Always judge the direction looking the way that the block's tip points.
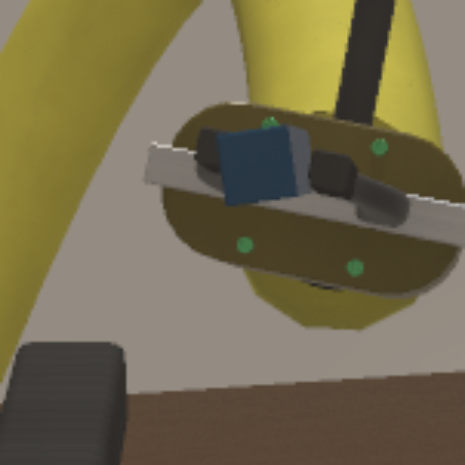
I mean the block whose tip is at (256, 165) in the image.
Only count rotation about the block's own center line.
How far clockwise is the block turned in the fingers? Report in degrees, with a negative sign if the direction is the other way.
19
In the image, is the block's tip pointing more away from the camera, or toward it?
toward
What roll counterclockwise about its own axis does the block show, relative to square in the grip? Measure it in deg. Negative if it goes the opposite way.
-19
